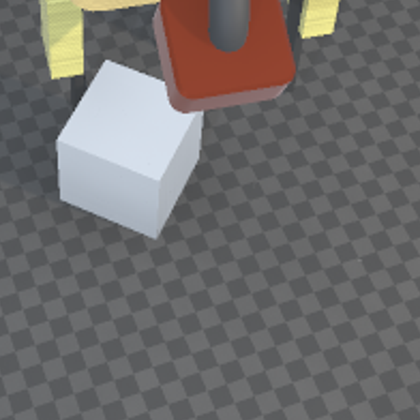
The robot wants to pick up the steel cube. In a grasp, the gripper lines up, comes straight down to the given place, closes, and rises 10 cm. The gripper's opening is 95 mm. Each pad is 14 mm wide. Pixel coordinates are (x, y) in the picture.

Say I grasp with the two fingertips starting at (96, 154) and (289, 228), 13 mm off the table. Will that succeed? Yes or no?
No
